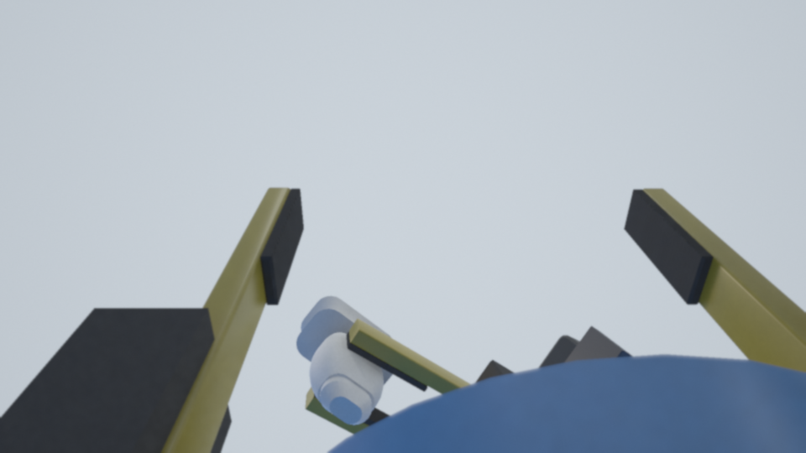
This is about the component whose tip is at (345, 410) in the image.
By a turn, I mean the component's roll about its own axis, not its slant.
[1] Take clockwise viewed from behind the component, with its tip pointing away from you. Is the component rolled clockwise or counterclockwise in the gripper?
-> Counterclockwise
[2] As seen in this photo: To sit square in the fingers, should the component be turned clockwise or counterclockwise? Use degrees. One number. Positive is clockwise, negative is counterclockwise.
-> -5
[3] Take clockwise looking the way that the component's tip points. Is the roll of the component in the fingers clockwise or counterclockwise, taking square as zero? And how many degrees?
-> 5° counterclockwise
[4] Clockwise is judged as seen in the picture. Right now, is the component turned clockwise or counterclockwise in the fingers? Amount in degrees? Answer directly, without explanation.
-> 5° clockwise
